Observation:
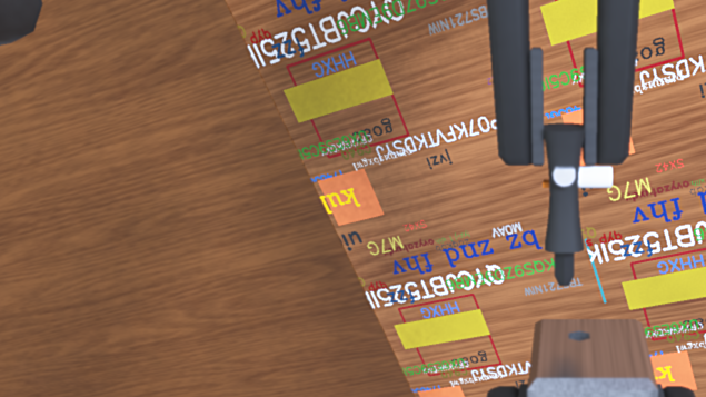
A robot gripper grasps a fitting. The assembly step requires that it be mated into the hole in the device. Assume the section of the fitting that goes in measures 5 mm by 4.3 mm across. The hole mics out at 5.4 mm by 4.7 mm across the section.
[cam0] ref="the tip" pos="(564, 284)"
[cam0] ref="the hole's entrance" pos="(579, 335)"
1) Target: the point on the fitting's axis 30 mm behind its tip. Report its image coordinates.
(563, 146)
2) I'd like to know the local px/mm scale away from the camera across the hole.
1.9
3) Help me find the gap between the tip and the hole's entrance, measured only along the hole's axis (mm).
10 mm
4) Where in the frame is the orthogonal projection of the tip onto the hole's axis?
(579, 294)
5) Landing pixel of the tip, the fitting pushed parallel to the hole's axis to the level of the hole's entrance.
(564, 324)
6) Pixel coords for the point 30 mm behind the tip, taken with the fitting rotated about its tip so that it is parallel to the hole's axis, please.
(563, 146)
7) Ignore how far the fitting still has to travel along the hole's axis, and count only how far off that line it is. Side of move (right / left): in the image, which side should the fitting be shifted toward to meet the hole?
Right
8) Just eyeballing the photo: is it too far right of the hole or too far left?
It's too far left.
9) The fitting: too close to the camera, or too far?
Too far
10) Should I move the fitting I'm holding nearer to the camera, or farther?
I should move it nearer.
